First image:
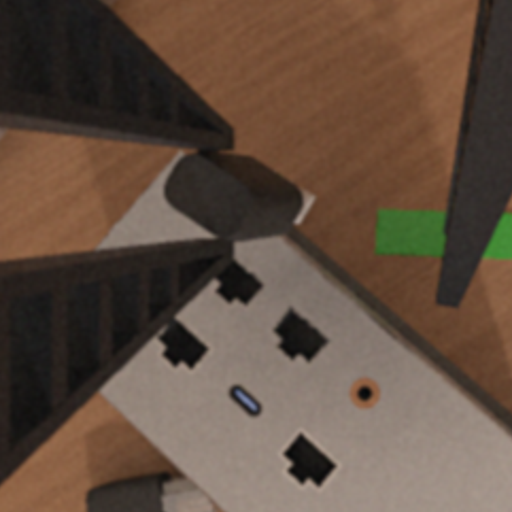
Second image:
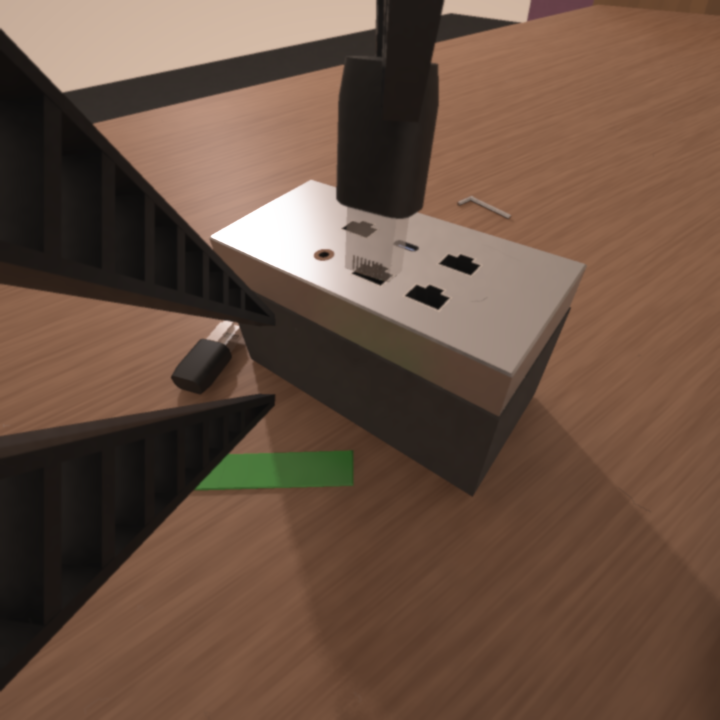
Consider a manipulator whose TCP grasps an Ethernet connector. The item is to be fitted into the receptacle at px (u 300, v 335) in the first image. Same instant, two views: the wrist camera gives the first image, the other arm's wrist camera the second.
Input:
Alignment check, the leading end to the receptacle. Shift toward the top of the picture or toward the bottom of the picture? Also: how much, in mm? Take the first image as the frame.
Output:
31.0 mm down

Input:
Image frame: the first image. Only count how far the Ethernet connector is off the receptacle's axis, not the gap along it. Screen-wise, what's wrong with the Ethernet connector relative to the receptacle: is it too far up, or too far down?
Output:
It's too far up on the screen.

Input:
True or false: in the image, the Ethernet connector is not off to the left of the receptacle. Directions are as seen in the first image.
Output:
True

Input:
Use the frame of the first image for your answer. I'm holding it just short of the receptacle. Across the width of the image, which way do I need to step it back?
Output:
To the left.

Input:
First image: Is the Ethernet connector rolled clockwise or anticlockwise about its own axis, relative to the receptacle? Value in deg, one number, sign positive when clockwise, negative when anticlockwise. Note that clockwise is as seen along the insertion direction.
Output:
-7

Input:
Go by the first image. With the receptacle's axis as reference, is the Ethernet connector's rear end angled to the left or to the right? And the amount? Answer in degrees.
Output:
7° left

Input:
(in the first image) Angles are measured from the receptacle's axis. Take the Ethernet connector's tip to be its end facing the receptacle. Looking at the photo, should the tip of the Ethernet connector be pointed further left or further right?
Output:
It should be pointed further left.

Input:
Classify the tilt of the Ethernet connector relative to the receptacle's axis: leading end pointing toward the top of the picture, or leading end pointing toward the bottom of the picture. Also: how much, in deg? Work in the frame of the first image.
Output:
8° up

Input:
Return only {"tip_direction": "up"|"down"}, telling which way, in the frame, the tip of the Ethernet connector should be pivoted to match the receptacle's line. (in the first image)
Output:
{"tip_direction": "down"}

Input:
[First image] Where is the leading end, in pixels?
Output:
[286, 195]

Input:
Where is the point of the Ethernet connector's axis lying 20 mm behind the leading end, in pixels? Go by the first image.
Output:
[251, 195]

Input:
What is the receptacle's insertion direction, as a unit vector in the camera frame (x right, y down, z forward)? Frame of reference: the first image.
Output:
[0.08, 0.14, 0.99]

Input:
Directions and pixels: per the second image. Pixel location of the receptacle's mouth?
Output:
[372, 274]

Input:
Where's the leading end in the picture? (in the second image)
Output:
[373, 270]

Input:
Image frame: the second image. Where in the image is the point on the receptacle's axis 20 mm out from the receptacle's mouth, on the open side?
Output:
[369, 217]

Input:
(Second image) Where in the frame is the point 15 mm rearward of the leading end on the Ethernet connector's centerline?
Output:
[379, 205]

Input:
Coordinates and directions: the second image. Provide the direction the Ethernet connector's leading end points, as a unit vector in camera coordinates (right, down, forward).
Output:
[-0.06, 0.78, 0.63]

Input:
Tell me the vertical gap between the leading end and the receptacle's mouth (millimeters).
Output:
23.4

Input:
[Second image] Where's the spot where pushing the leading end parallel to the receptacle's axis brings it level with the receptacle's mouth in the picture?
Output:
[375, 341]

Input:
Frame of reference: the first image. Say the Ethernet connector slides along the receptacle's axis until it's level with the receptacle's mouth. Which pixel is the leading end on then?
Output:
[306, 208]
